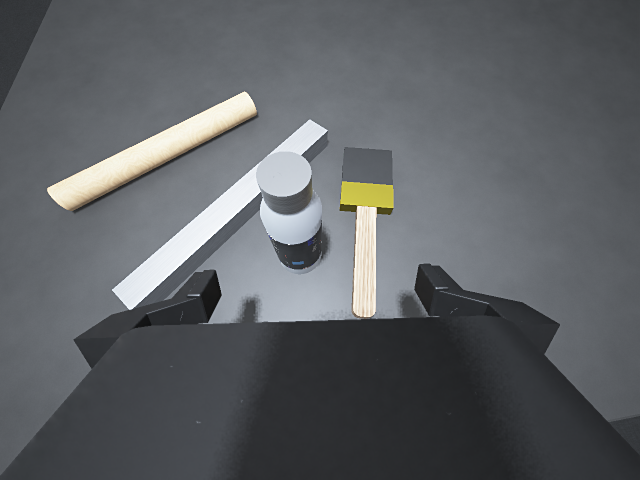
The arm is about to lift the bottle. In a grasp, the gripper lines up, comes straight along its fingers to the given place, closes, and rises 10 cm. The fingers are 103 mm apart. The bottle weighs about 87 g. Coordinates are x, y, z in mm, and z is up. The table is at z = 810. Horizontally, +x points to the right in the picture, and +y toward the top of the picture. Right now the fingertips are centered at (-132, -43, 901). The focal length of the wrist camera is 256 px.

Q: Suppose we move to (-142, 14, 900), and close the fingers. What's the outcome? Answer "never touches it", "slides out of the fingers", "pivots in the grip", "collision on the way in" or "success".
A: success

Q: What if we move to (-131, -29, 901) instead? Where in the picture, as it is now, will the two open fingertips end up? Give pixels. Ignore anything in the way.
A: (225, 258) and (414, 253)

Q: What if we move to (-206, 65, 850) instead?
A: (174, 175) and (292, 172)
